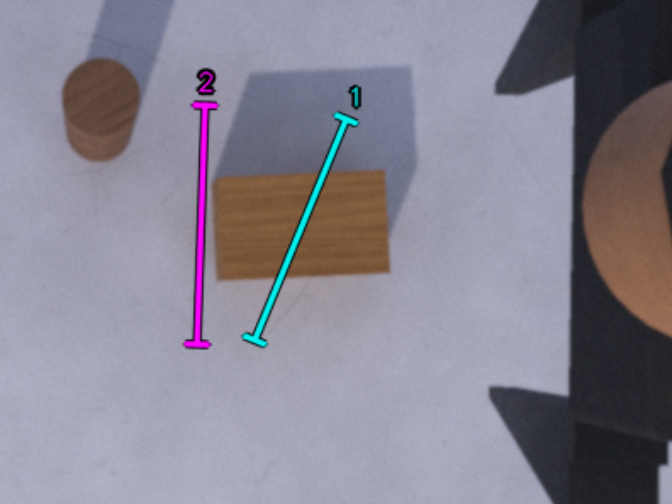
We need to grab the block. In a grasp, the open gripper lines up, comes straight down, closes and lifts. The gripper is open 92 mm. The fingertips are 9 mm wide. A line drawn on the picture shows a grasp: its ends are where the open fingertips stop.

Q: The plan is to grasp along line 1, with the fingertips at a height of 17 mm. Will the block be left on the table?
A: No.
